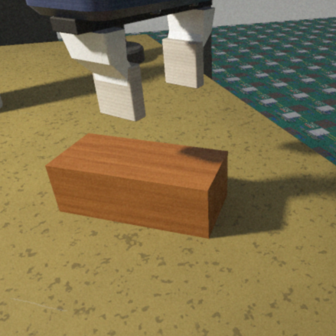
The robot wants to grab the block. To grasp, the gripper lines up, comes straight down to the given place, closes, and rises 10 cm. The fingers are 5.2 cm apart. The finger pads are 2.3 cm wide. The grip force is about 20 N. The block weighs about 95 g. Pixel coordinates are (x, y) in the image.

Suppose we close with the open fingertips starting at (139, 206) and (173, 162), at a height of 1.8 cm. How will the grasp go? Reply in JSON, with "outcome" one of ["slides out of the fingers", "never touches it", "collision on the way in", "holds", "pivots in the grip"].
{"outcome": "holds"}
